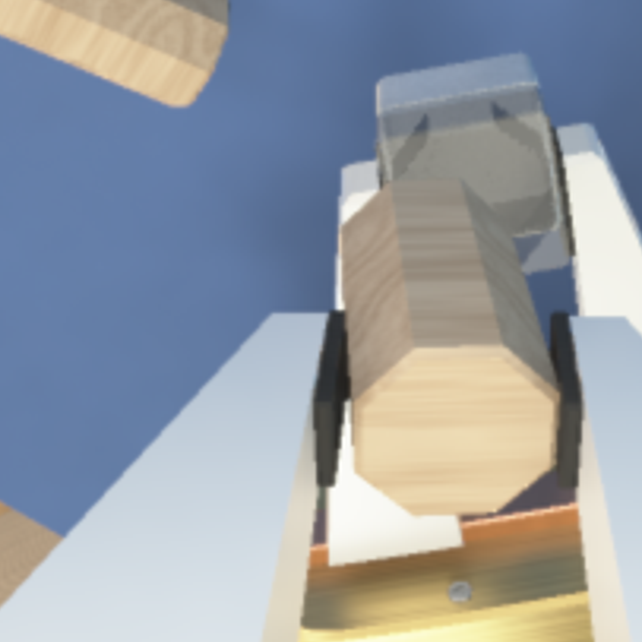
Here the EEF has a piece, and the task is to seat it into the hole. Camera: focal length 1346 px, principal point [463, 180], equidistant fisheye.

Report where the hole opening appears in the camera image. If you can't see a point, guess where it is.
[475, 205]

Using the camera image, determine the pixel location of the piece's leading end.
[423, 251]

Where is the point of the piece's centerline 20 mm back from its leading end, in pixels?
[437, 332]

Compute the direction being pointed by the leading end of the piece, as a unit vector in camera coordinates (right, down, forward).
[-0.11, -0.42, 0.90]

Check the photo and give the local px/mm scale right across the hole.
6.7

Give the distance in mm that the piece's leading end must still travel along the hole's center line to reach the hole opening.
26.4 mm

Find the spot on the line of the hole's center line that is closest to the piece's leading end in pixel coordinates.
[487, 288]

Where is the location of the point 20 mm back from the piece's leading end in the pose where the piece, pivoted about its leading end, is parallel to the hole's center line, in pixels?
[427, 328]

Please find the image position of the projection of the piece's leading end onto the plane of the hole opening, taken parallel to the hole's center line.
[418, 172]

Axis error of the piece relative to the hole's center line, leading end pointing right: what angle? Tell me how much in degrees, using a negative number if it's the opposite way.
-3

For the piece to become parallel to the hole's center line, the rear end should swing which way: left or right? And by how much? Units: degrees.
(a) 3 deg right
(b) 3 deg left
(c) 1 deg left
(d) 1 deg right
b

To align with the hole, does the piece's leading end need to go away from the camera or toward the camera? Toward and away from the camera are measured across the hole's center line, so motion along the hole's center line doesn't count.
away

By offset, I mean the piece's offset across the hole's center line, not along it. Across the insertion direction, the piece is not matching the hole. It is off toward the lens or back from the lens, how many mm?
Toward the lens, 6.2 mm.

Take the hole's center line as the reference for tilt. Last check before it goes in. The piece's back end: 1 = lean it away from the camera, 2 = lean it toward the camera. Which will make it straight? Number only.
2

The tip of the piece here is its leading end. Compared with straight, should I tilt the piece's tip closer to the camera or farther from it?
Farther from the camera.
